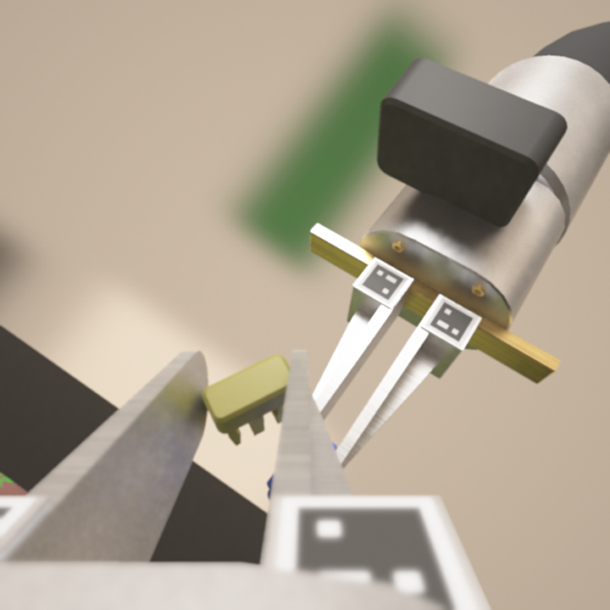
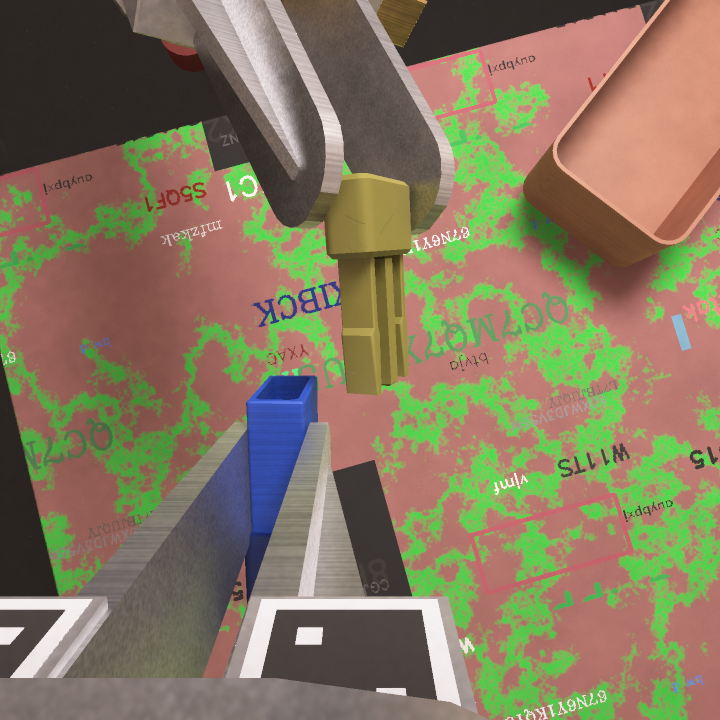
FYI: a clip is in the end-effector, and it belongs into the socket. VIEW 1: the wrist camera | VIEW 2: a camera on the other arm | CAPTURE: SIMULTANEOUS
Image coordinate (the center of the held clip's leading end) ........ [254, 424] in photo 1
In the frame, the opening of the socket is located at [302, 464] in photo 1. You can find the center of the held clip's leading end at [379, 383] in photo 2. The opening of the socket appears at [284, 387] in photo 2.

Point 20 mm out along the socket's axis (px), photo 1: [302, 451]
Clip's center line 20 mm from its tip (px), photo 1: [252, 407]
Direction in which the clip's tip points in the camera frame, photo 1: [-0.07, 0.47, 0.88]
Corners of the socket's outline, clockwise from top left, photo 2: [274, 376], [310, 376], [297, 399], [254, 399]
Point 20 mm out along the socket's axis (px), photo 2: [282, 289]
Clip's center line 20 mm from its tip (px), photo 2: [373, 285]
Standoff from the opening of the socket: 1 mm
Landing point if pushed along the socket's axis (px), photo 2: [379, 388]
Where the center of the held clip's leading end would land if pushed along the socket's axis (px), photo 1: [255, 425]
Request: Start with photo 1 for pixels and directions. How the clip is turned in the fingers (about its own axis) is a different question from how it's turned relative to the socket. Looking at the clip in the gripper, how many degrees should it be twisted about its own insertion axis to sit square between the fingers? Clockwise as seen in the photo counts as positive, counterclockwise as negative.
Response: 29°
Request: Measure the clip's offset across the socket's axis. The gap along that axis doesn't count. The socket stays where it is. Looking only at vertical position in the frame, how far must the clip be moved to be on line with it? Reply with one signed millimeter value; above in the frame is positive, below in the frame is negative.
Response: -12 mm
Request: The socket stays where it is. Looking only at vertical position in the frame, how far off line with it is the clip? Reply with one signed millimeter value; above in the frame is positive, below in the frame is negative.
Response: +12 mm
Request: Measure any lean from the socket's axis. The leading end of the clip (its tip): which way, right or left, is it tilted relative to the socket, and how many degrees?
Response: Left, 3°
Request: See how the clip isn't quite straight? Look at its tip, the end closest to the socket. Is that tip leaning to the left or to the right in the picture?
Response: Left
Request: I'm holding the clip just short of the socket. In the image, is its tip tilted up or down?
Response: Up
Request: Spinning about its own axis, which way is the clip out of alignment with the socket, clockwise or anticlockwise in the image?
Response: It's out clockwise.
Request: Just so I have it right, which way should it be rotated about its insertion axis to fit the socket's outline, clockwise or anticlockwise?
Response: Anticlockwise
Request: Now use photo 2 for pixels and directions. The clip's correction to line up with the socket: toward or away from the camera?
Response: Away
